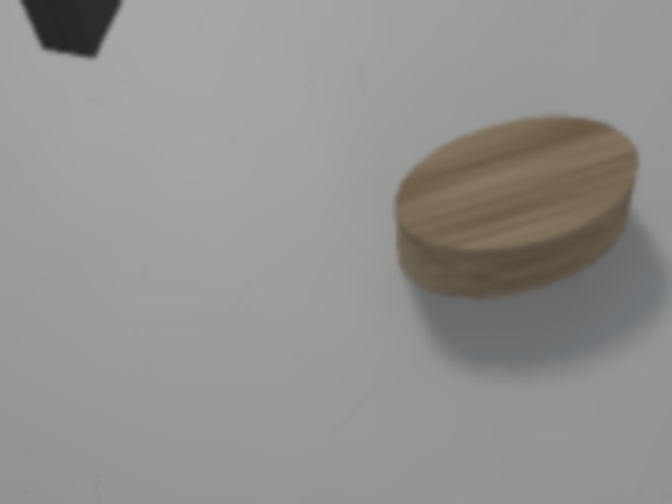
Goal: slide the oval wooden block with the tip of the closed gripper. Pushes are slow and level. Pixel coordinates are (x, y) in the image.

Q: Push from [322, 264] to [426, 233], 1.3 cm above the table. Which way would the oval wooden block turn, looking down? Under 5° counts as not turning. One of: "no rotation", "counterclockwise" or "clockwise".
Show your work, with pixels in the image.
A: In the image, it goes mostly right.
The center of mass is at [516, 206].
The push's line passes through the center of mass.
Pushing right, through the center of mass, slides it with almost no turn.
Answer: no rotation
